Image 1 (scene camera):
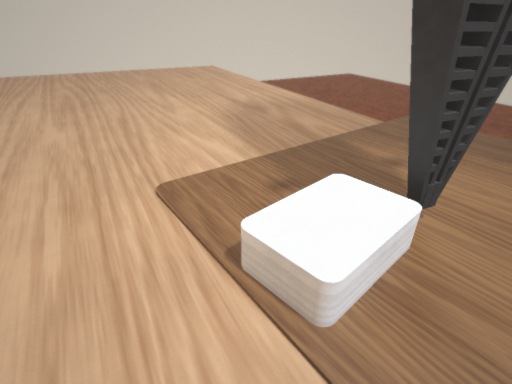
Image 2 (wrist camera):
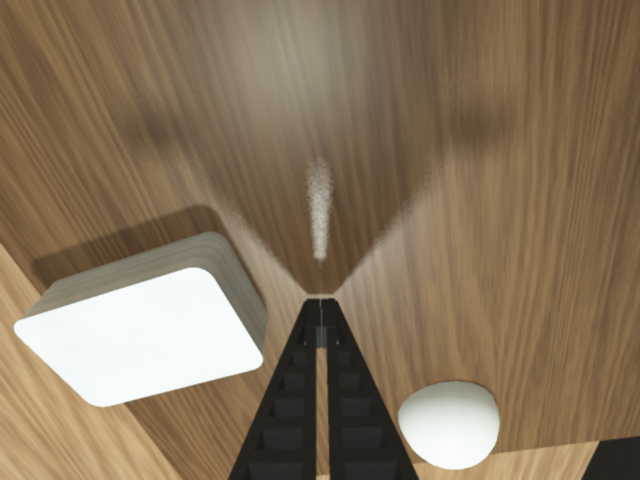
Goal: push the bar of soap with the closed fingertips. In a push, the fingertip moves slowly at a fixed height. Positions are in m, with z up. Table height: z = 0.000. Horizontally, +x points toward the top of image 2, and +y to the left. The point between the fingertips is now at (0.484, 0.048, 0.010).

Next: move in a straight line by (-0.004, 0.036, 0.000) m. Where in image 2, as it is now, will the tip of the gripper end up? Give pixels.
(234, 315)

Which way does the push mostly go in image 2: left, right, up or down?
left

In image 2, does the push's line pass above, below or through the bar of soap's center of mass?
Through it

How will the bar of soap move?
It slides along with almost no turn.
